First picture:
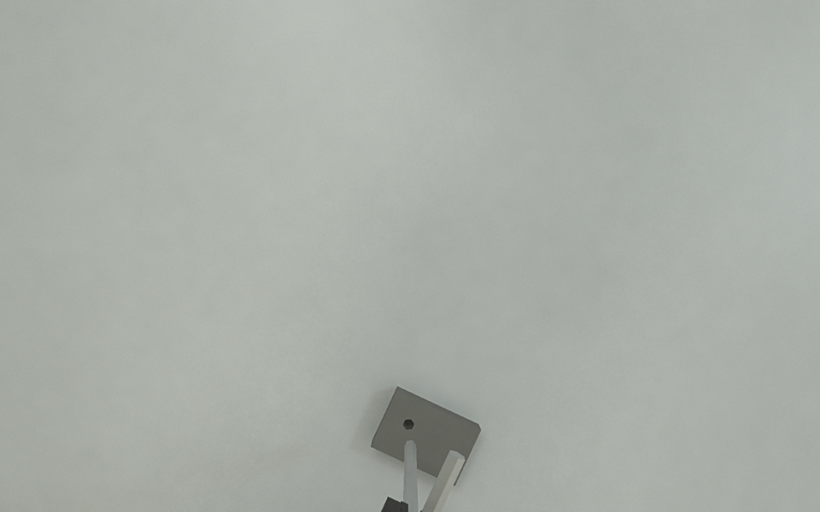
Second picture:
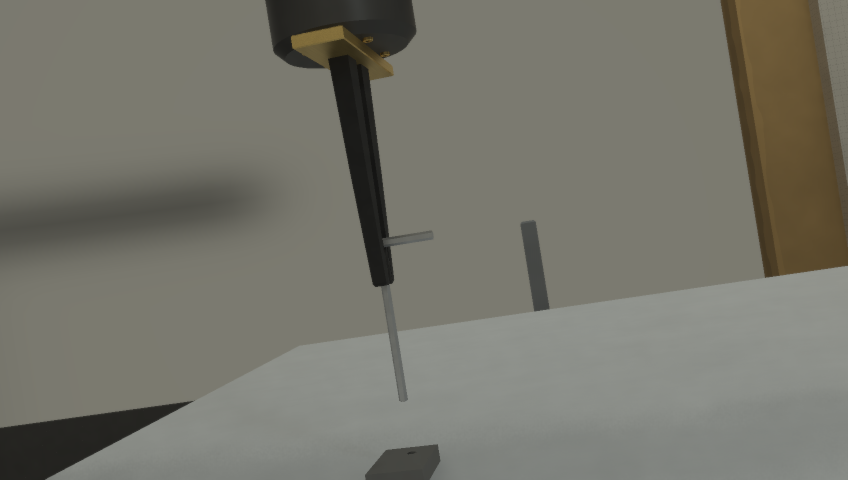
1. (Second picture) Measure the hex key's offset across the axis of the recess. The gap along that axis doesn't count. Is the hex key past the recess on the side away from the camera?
No
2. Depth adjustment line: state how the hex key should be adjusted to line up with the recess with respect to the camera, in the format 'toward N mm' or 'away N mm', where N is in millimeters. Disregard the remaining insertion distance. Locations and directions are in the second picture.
away 1 mm
